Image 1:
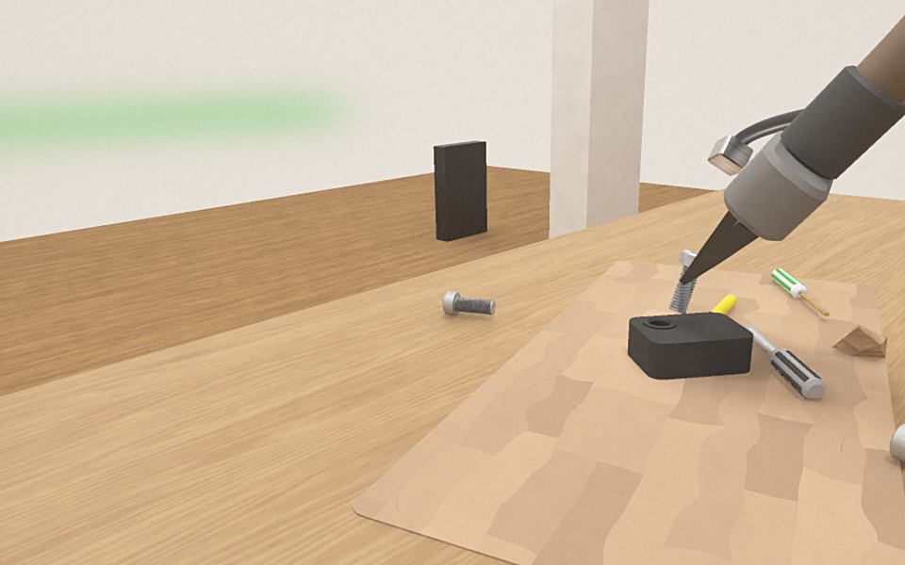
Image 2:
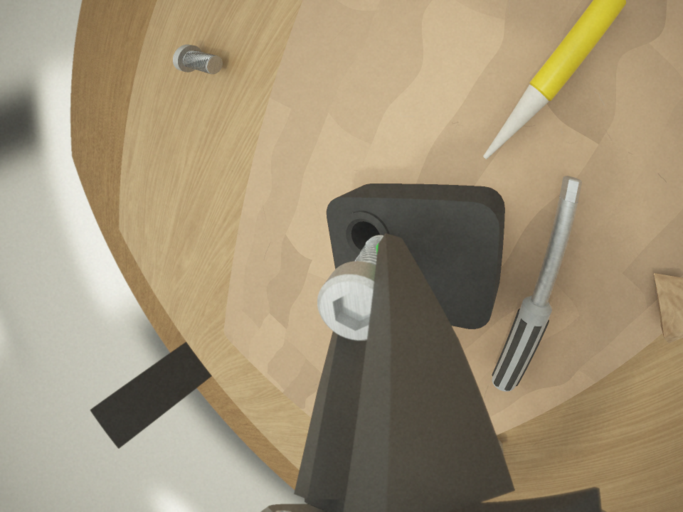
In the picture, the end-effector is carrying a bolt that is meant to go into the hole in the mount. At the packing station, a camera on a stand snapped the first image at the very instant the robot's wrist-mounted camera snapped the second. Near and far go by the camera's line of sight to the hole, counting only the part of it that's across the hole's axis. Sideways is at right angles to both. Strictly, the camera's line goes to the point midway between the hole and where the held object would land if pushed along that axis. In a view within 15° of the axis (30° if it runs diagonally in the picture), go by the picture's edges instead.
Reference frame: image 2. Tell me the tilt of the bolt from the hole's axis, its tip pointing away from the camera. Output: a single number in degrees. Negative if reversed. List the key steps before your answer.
Tip at (381, 250)
50 mm back along its center line: (354, 309)
If it were straight, that would be at (314, 309)
The difference has a component of 24.8 px toward the camera
At about 1.97 px/mm, that's 24.8 / 1.97 = 12.6 mm
Its back end leans asin(12.6 / 50) = 15° that way, so its tip points away from the camera
=> 15
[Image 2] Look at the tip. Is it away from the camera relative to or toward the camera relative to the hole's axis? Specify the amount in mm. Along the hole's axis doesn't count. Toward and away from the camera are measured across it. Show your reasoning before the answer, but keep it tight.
Image 2: tip at (381, 250), hole at (363, 238)
Image 1: tip at (677, 310), hole at (659, 321)
Let g be the gap along the axis, d the offset away from image 2's camera, and s the offset downward in image 2
s ≈ 9.7 mm
In image 2 it looks -3.2 mm out along the axis: 0.61 g + 0.79 d - 0.04 s = -3.2
In image 1 it looks 10.8 mm out along the axis: 0.94 g - 0.3 d - 0.15 s = 10.8
Solving: g = 9.5 mm, d = -10.9 mm
=> toward, 10.9 mm
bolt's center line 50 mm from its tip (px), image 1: (696, 255)
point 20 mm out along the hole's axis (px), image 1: (661, 299)
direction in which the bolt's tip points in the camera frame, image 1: [-0.26, 0.94, 0.21]
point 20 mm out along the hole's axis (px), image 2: (342, 254)
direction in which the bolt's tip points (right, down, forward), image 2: [0.28, -0.39, 0.88]
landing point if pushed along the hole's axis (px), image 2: (390, 242)
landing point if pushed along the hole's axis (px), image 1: (676, 321)
